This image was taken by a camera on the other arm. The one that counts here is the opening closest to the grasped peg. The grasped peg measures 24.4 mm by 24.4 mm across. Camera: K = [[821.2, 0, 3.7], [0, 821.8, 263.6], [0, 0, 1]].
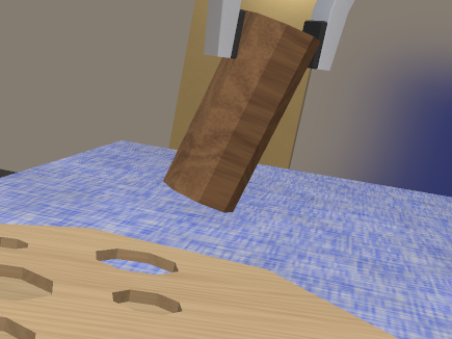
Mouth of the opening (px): (146, 301)
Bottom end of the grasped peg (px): (197, 196)
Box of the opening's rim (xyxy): [112, 290, 181, 314]
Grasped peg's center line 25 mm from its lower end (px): (230, 130)
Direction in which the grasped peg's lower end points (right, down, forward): [-0.38, 0.88, 0.30]
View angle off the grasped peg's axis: 82°
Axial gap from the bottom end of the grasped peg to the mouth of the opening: 40.8 mm
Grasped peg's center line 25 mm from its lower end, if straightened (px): (211, 125)
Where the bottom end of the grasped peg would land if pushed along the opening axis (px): (176, 306)
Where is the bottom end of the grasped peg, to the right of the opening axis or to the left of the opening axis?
Right
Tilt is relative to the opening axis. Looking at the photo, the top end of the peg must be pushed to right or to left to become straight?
left
